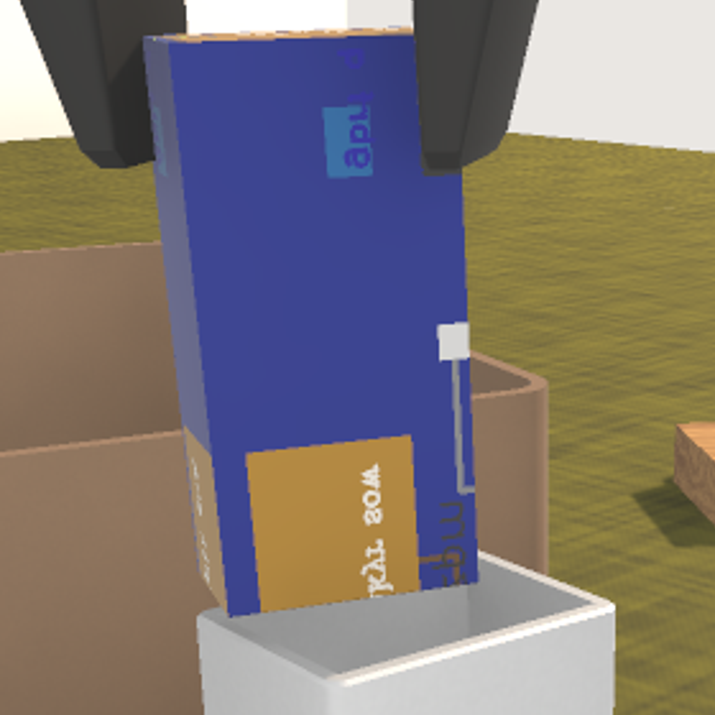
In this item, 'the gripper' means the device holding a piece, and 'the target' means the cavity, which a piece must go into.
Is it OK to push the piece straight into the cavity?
Not yet. Turn the piece 19° counterclockwise, as seen from its top. Move the piece 6.4 mm right. Then slide it straight in.
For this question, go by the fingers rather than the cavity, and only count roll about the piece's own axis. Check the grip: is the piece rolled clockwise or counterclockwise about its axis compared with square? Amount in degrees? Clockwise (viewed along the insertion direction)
Counterclockwise, 32°
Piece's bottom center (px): (336, 577)
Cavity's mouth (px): (408, 608)
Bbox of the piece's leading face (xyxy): [198, 541, 478, 618]
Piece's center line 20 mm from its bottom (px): (319, 356)
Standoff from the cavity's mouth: 3.0 mm
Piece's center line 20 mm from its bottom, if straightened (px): (326, 356)
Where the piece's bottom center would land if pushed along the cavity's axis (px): (338, 608)
